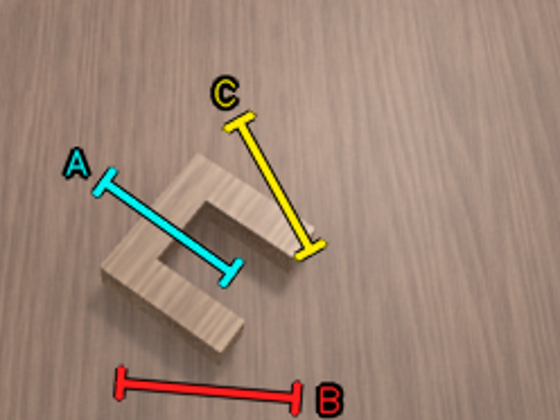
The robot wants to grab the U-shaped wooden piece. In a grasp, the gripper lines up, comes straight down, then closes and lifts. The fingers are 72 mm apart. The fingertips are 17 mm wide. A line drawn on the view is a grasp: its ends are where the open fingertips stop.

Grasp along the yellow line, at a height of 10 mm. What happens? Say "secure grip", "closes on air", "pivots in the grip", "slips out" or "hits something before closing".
hits something before closing
